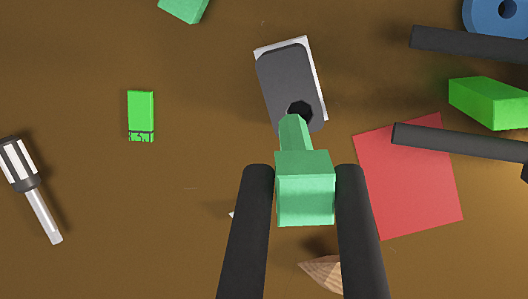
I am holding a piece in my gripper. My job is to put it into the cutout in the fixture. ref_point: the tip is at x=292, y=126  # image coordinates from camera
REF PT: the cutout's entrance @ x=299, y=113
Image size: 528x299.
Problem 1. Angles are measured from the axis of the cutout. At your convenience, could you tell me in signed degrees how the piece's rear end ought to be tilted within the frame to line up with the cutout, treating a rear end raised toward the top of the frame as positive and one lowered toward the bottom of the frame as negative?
+7.0°

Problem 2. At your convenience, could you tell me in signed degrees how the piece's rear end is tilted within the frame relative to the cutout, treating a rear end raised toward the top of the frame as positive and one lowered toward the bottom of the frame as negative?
-7.0°

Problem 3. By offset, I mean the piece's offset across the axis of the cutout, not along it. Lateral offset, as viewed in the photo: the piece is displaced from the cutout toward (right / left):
Left

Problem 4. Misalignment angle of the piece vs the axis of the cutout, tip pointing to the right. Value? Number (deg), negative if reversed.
-5.0

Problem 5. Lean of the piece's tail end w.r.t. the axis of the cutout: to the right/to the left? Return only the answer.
right

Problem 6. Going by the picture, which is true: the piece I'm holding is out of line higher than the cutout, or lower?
higher

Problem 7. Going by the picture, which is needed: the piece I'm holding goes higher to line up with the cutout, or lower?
lower

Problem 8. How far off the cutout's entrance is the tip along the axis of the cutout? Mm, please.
Hard to tell when looking along the axis: roughly 28 to 58 mm. A look from the side would help.
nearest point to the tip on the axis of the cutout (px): x=299, y=129
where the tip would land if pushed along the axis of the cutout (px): x=293, y=111
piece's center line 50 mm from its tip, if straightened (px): x=289, y=154
